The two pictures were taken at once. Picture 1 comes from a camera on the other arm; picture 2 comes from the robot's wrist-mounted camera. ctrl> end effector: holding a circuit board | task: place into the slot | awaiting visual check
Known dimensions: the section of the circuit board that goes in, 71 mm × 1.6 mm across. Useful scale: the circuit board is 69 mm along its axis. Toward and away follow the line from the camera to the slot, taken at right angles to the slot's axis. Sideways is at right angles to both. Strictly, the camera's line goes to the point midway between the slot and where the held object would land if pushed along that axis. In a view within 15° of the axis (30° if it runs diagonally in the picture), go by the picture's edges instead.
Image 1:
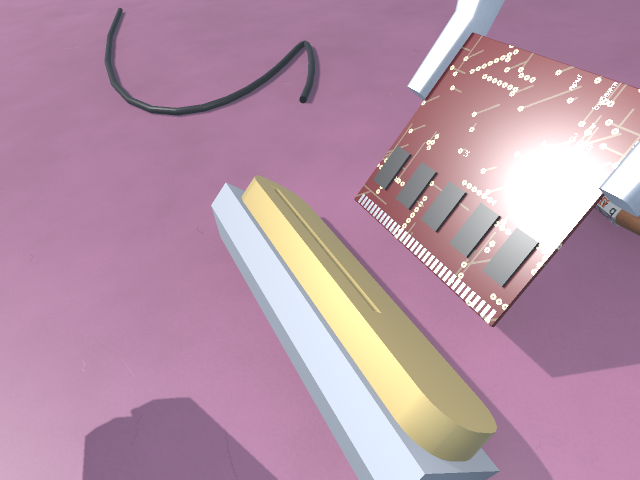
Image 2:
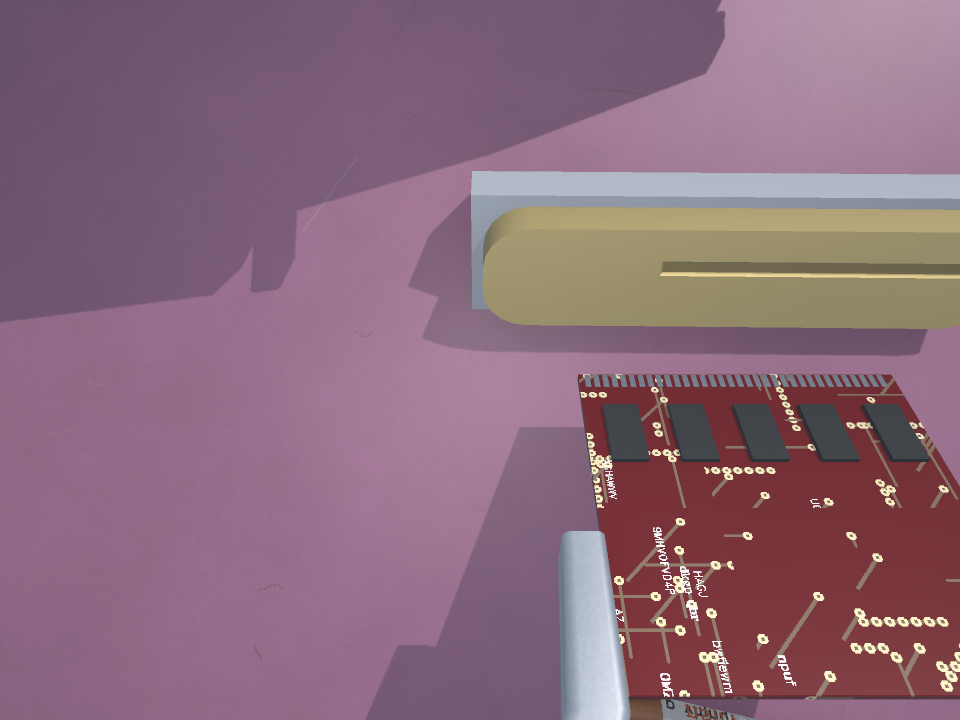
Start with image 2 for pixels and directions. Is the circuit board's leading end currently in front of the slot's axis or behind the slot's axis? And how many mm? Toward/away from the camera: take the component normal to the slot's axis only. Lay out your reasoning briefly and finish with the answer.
Image 2: leading end at [733, 376], slot at [826, 270]
Image 1: leading end at [412, 253], slot at [316, 238]
Let g be the gap along the axis, d the offset away from image 2's camera, and s the offset to the right in image 2
s ≈ -26.7 mm
In image 2 it looks 11.8 mm out along the axis: 0.69 g + 0.72 d + 0.08 s = 11.8
In image 1 it looks 13.7 mm out along the axis: 0.97 g + 0.24 d + 0.06 s = 13.7
Solving: g = 14.4 mm, d = 5.6 mm
=> Behind, 5.6 mm
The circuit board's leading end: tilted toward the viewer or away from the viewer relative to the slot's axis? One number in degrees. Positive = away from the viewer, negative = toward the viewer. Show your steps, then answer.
Leading end at [733, 376]
50 mm back along its center line: [810, 581]
If it were straight, that would be at [807, 581]
The difference has a component of 1.7 px away from the viewer
At about 2.84 px/mm, that's 1.7 / 2.84 = 0.6 mm
Its back end leans asin(0.6 / 50) = 1° that way, so its leading end points toward the viewer
=> -1
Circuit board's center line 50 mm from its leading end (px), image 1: [514, 118]
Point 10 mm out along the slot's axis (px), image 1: [334, 213]
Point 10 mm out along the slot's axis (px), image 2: [842, 298]
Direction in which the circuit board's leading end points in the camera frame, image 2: [0.00, -0.70, 0.71]
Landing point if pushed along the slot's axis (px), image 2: [718, 334]
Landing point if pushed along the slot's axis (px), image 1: [385, 288]
